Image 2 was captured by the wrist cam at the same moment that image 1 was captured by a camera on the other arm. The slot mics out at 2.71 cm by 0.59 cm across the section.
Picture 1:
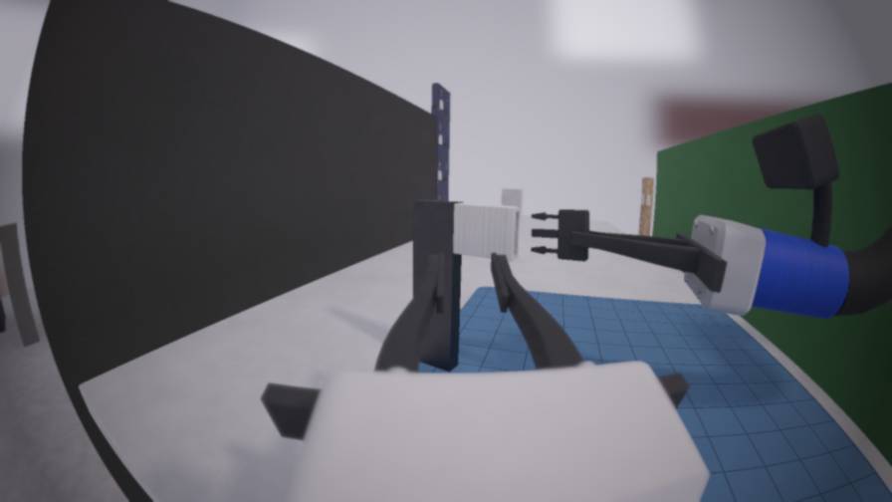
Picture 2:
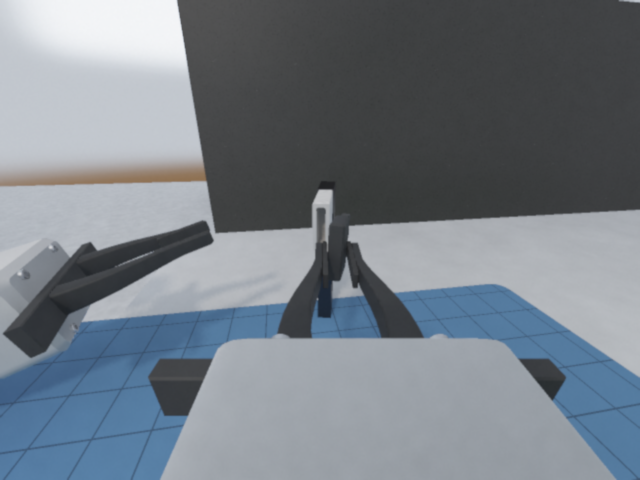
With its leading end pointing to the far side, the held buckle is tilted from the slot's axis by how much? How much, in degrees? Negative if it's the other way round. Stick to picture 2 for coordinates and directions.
3
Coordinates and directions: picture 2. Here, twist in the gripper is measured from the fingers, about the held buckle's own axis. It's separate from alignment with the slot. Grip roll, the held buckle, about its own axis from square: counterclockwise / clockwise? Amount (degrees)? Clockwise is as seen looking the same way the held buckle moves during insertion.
3° clockwise
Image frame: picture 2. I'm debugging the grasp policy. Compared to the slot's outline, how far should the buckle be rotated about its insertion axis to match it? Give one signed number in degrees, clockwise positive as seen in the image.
-2°
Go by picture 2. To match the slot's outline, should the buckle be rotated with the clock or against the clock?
against
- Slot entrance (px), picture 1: (516, 234)
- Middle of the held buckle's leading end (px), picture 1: (532, 232)
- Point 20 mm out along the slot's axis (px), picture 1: (548, 237)
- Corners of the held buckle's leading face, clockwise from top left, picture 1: (531, 214), (534, 213), (533, 250), (530, 251)
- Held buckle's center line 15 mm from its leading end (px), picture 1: (554, 233)
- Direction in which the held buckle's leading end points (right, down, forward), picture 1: [-0.76, -0.07, 0.64]
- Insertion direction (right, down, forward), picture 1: [-0.84, -0.12, 0.52]
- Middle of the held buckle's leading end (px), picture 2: (345, 232)
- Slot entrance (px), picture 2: (320, 228)
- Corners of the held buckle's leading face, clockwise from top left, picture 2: (342, 213), (350, 214), (347, 250), (339, 249)
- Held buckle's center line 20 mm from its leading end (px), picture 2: (340, 243)
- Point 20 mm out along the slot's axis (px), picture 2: (317, 240)
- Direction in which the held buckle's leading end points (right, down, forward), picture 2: [0.22, -0.31, 0.92]
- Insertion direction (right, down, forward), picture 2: [0.09, -0.39, 0.92]
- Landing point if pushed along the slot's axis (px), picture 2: (345, 229)
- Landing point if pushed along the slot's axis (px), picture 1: (524, 231)
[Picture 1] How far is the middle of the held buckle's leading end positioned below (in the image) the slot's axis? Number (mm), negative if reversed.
-2.0
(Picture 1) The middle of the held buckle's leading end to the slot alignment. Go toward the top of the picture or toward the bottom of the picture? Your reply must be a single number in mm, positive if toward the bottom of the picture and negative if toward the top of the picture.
2.0
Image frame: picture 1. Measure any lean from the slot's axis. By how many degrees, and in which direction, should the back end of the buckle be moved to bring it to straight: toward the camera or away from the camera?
8°, away from the camera
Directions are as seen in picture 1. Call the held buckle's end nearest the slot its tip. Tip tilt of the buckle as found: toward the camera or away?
As found, the tip is tilted 8° away from the camera.
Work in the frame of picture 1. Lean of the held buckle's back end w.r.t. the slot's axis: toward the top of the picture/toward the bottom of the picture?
Up
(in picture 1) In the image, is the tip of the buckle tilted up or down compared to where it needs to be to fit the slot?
down
